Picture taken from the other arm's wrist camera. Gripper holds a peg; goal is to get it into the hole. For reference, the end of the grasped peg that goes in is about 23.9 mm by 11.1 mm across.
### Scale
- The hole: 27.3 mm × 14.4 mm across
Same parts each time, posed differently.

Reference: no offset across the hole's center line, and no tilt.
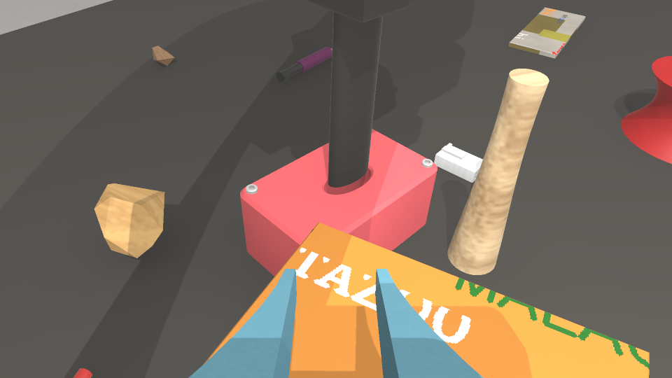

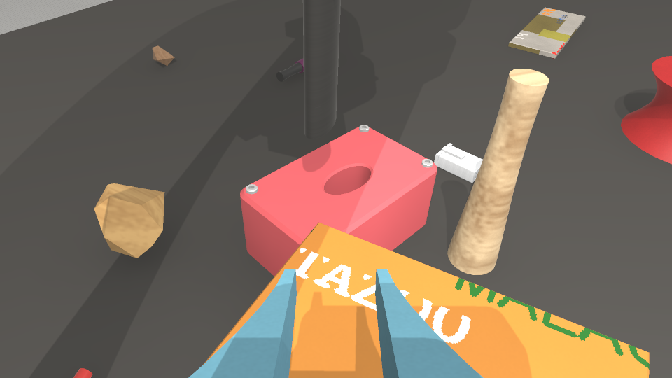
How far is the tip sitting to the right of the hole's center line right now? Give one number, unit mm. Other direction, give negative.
-13.0

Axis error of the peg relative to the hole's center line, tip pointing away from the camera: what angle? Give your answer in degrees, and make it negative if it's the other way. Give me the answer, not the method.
1

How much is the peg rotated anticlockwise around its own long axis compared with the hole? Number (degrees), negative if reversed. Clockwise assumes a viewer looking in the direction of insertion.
26

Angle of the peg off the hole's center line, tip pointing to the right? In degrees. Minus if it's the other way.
0
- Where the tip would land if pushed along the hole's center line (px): (319, 177)

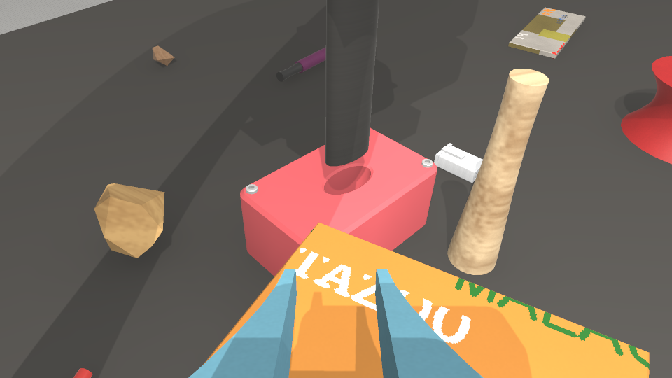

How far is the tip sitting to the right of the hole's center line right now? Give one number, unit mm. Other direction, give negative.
-1.0

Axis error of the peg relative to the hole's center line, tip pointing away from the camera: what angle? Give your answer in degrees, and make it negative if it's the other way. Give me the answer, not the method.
0

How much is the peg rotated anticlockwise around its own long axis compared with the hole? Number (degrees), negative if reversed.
-3

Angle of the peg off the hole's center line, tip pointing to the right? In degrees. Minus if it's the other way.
1

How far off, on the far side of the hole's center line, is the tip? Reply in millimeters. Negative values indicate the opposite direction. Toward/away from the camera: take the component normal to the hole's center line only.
0.2
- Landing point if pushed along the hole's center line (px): (346, 177)

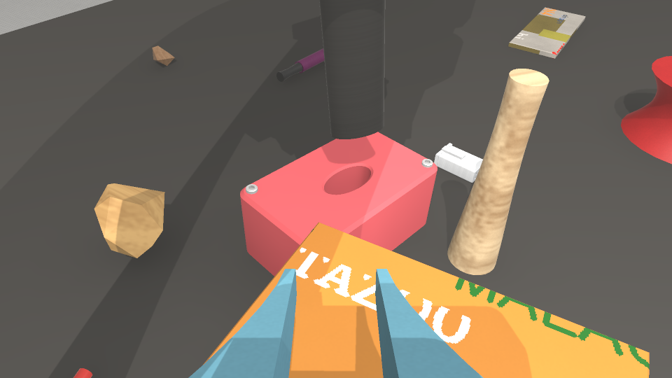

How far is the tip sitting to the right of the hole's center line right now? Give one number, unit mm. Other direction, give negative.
2.7

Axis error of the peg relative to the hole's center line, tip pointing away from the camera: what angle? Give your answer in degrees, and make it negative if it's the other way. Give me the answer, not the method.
5

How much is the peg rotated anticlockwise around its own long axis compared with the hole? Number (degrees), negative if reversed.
-30

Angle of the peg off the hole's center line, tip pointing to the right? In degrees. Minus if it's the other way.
5

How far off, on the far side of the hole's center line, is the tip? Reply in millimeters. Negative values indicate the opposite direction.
5.2
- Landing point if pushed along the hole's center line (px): (354, 171)

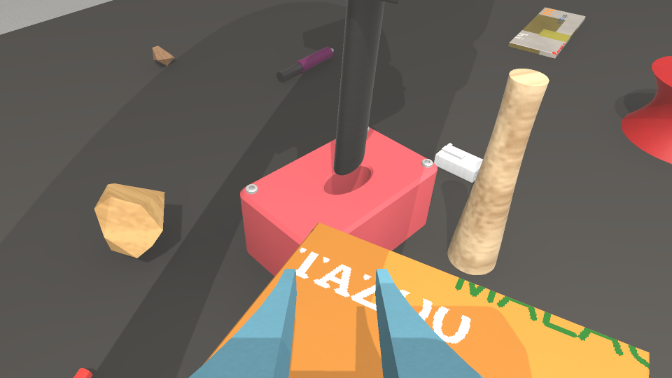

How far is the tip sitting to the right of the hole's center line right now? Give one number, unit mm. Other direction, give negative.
0.0

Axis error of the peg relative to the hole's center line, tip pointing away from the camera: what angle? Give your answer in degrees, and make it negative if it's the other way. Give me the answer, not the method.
2

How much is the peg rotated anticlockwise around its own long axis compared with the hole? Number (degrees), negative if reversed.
20

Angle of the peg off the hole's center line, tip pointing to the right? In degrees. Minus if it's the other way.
-2

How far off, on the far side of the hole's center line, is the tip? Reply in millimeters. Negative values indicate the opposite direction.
2.3
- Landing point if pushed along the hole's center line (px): (348, 175)
